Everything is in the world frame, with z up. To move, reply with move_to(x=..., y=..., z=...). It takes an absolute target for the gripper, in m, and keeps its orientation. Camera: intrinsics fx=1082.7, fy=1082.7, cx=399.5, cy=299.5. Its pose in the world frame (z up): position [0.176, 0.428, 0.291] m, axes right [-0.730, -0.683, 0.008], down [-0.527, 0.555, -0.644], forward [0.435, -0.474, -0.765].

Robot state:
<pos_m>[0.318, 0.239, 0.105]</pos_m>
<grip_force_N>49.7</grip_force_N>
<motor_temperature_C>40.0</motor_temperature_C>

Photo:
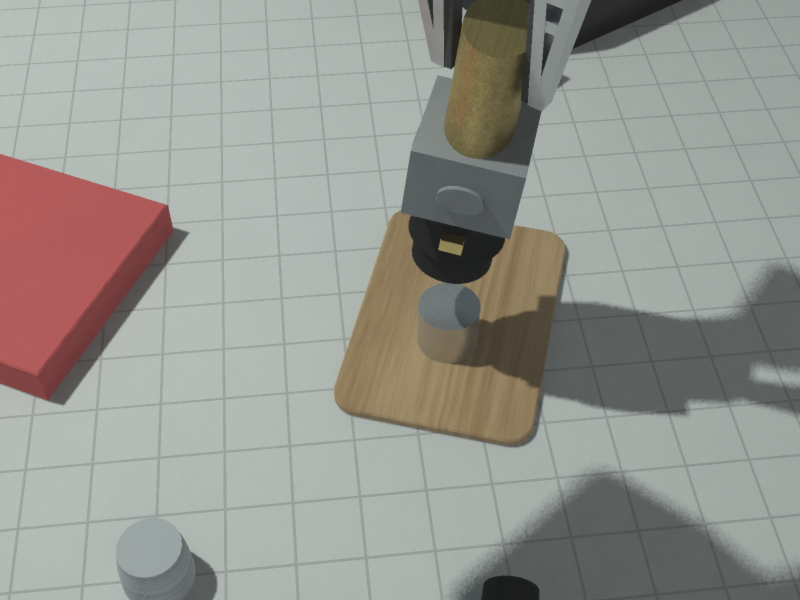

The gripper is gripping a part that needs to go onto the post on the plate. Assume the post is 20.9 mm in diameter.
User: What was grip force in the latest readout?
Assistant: 49.7 N
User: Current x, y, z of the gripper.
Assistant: [0.318, 0.239, 0.105]
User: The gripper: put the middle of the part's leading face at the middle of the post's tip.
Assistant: move_to(x=0.317, y=0.239, z=0.080)
